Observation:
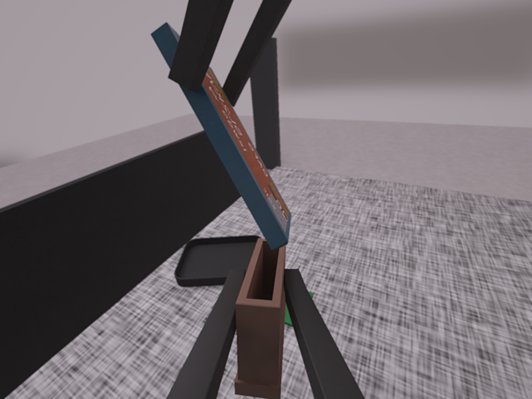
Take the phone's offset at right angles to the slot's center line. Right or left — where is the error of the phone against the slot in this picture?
Right

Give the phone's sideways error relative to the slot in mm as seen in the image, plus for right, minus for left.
+10.6 mm

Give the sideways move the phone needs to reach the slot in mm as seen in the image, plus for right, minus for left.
-10.6 mm

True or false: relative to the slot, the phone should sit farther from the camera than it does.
False

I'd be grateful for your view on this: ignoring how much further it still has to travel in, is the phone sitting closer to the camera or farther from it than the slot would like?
farther

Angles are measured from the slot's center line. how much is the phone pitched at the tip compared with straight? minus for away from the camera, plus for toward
+9°

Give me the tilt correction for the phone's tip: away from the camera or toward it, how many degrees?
Away from the camera, 9°

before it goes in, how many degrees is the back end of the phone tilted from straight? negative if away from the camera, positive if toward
-9°

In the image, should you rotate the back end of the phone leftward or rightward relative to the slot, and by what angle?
Rightward, 30°

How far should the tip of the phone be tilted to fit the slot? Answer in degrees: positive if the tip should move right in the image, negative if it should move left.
-30°
